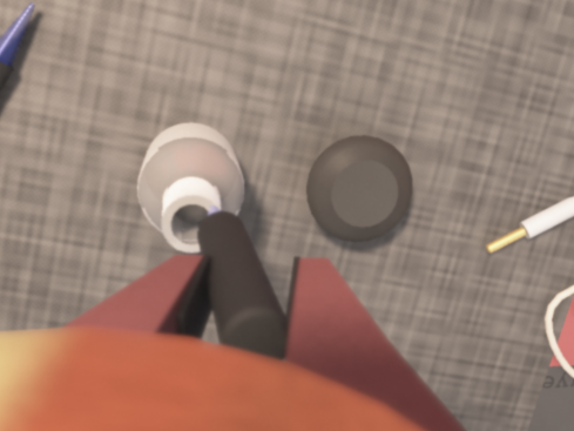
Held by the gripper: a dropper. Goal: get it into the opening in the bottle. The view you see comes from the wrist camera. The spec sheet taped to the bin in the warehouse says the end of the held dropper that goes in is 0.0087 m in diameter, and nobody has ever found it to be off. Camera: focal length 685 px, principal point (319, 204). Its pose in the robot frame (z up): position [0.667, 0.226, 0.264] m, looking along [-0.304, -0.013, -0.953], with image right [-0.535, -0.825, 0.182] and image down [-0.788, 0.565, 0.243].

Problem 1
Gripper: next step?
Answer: Swing the dropper's rear end 2.9 degrees left, pivoting on its leading end. Move the dropper 5.6 mm left and 6.1 mm toward the bottom of the picture. Then push it straight in.
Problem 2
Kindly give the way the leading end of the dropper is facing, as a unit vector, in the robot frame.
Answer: [0.04, 0.04, -1.00]
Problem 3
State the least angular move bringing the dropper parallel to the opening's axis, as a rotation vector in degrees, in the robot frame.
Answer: [-2, 2, 0]
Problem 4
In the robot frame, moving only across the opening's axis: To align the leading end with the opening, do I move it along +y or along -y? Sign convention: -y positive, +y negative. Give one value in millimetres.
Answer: -8.0
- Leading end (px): (213, 208)
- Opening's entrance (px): (192, 224)
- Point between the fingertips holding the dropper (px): (252, 283)
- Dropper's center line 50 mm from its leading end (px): (234, 274)
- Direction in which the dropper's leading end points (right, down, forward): [-0.23, -0.25, 0.94]
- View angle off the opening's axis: 15.7 degrees
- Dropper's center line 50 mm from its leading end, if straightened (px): (221, 272)
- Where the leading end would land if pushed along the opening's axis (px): (212, 202)
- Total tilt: 2.9 degrees
